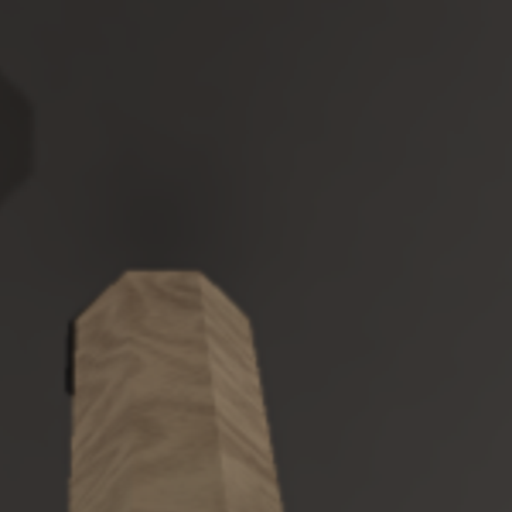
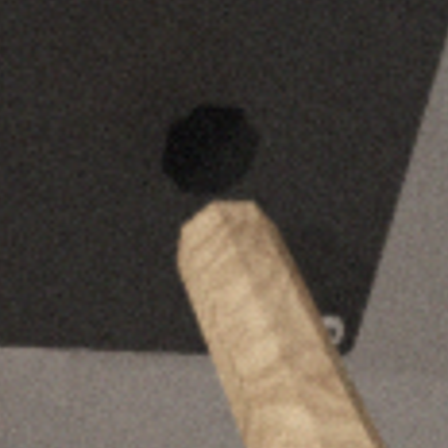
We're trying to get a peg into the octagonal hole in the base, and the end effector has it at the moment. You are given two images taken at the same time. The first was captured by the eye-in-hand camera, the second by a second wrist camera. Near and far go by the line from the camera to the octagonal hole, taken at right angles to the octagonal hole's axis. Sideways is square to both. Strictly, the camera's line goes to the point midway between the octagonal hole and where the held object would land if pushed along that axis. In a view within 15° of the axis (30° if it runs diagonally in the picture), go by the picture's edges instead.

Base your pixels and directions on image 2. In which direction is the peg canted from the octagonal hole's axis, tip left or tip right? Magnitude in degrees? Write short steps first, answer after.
Tip at (224, 241)
30 mm back along its center line: (281, 372)
If it were straight, that would be at (281, 372)
The difference has a component of 0.0 px left
At about 9.61 px/mm, that's 0.0 / 9.61 = 0.0 mm
Its back end leans asin(0.0 / 30) = 0° that way
=> 0 deg
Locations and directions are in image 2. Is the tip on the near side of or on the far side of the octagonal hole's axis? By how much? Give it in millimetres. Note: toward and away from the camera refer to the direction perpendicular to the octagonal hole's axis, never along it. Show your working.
Image 2: tip at (224, 241), octagonal hole at (210, 150)
Image 1: tip at (162, 351), octagonal hole at (149, 361)
Let g be the gap along the axis, d the offset away from image 2's camera, and s the offset to the right in image 2
s ≈ -3.0 mm
In image 2 it looks 10.7 mm out along the axis: 0.46 g + 0.89 d + 0.01 s = 10.7
In image 1 it looks -0.6 mm out along the axis: 0.25 g - 0.86 d + 0.44 s = -0.6
Solving: g = 16.0 mm, d = 3.8 mm
=> far side, 3.8 mm
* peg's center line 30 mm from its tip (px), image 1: (170, 476)
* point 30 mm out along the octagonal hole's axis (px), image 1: (155, 477)
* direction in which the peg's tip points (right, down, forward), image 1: [0.00, -0.20, 0.98]
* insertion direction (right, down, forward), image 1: [0.00, -0.20, 0.98]
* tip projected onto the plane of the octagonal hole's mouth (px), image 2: (200, 185)
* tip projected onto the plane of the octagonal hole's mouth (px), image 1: (158, 296)
